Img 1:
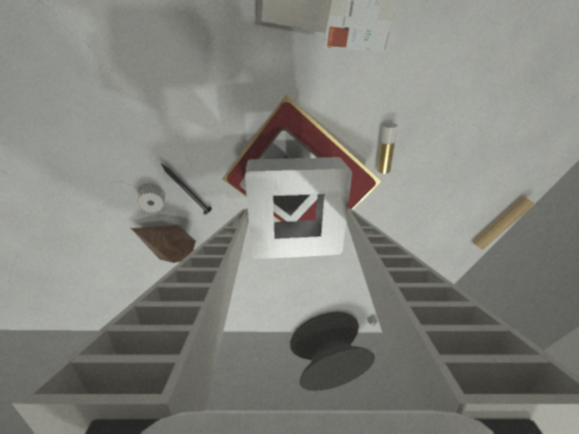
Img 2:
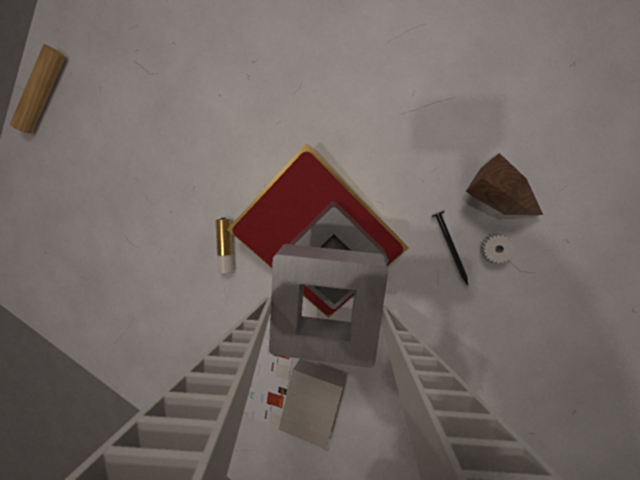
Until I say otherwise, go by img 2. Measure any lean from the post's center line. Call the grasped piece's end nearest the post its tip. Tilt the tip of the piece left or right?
Left
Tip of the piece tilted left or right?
Right
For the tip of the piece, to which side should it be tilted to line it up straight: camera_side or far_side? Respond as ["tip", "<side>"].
["tip", "camera_side"]
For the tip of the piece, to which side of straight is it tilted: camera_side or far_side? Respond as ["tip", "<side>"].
["tip", "far_side"]
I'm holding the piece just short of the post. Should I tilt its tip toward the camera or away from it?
Toward the camera.
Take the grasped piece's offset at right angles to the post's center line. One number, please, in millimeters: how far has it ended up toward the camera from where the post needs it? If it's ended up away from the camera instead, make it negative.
-1.8 mm
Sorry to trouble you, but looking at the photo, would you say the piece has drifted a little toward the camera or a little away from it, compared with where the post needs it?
away
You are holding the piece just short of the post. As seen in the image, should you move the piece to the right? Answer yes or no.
Yes
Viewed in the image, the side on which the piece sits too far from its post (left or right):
Left
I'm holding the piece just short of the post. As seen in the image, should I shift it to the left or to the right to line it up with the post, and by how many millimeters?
To the right, 4.1 mm
